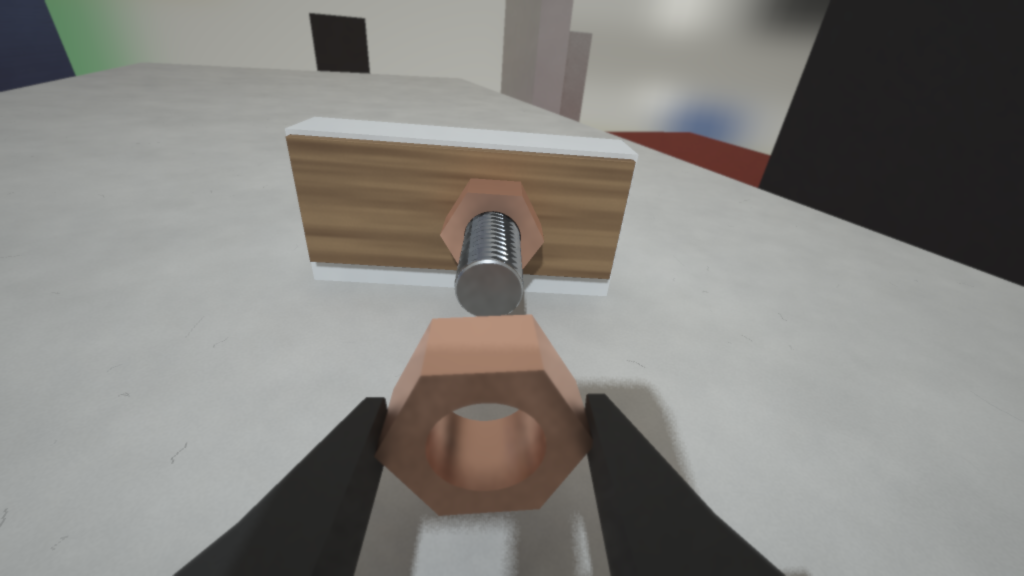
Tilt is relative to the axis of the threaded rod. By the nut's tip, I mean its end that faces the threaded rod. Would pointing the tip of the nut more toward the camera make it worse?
No
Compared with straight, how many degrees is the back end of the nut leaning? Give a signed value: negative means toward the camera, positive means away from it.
-5°
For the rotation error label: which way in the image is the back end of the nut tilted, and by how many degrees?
Right, 3°
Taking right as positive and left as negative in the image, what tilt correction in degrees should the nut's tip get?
3°
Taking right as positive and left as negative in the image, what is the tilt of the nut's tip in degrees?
-3°
